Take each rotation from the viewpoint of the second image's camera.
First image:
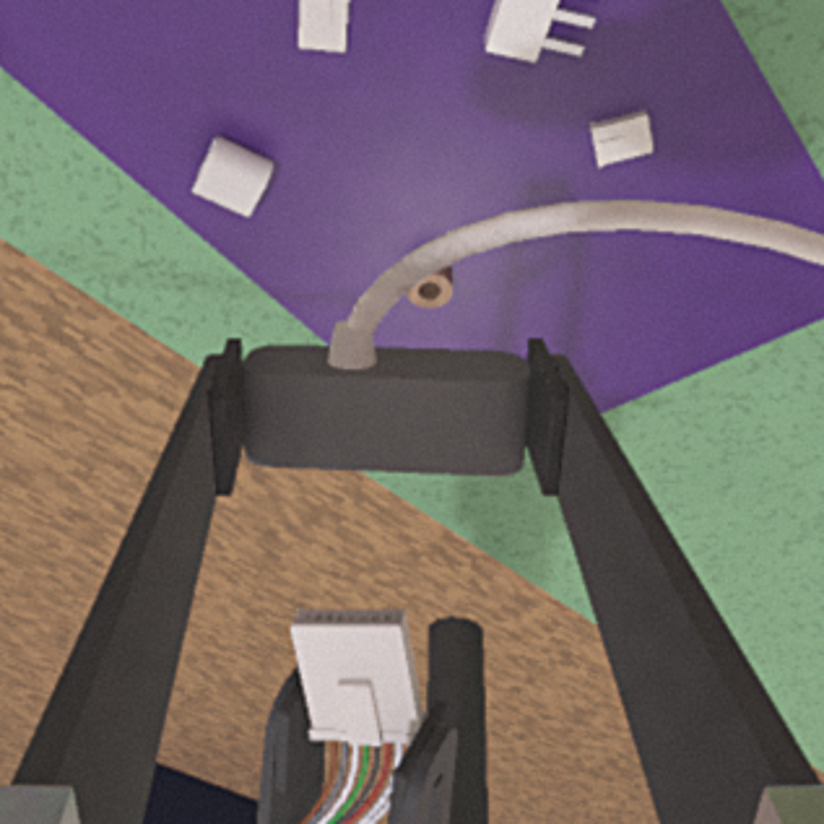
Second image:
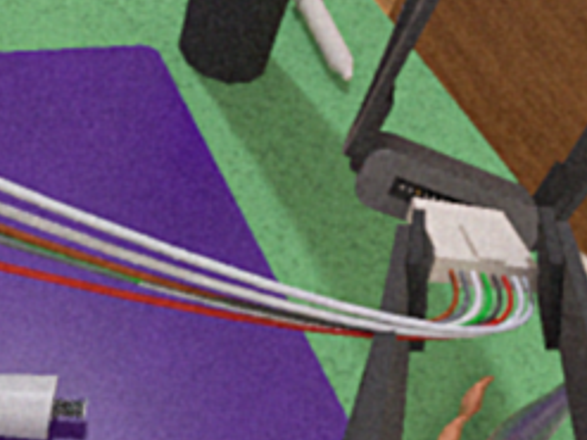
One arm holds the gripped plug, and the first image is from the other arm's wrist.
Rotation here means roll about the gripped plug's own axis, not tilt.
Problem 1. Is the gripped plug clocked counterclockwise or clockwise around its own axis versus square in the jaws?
clockwise
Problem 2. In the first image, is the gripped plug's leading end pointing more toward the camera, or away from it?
toward
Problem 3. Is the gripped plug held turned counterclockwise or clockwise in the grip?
clockwise
